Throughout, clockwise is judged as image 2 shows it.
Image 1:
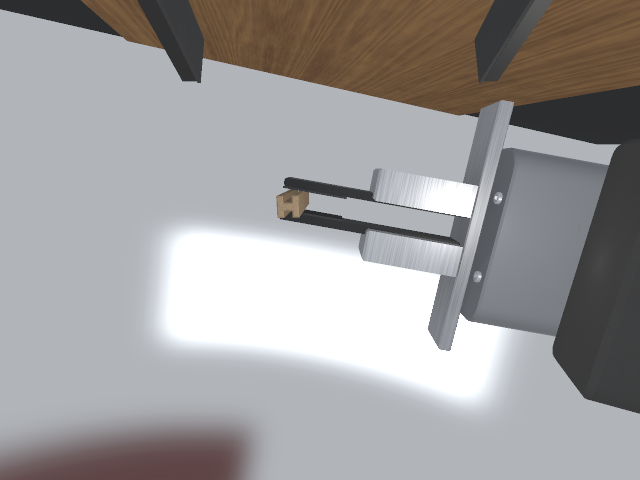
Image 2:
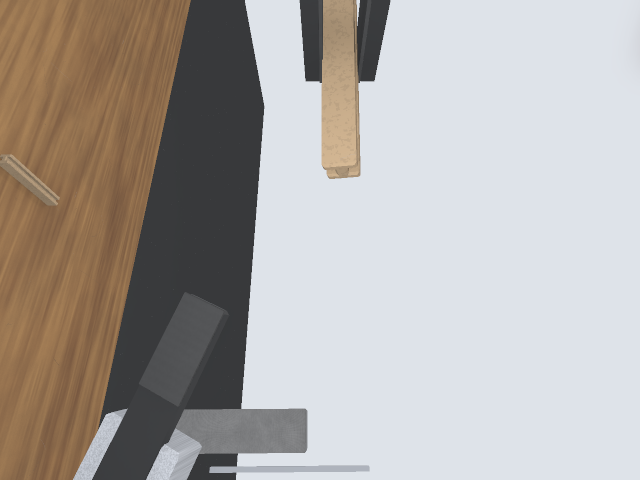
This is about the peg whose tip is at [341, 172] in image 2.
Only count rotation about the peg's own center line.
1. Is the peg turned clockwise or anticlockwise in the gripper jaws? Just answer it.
Anticlockwise
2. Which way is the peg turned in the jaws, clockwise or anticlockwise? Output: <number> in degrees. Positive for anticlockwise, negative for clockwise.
12
